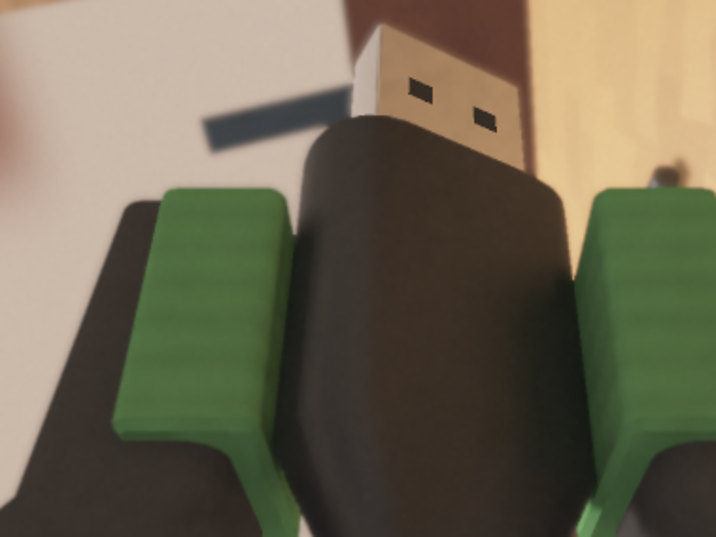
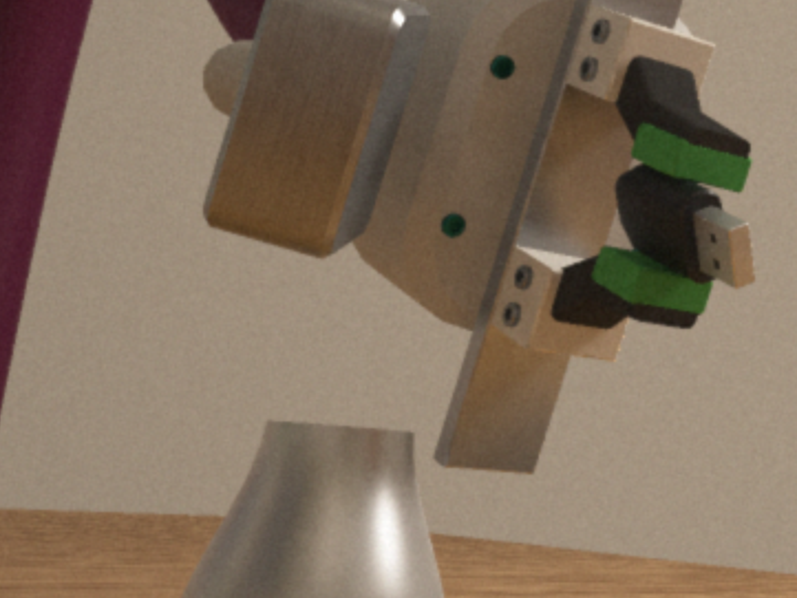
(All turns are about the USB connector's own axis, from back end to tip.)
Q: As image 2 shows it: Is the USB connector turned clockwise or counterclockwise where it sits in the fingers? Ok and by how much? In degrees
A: counterclockwise, 29.4°

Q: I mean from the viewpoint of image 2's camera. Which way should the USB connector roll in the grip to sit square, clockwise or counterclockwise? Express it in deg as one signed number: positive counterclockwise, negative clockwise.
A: -29.4

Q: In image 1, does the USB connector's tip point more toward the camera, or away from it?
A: away

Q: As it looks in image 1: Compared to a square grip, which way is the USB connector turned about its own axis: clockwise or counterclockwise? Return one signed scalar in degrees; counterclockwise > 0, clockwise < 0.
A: -29.4

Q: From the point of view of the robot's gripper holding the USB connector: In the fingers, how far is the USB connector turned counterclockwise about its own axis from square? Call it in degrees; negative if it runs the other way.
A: -29.4
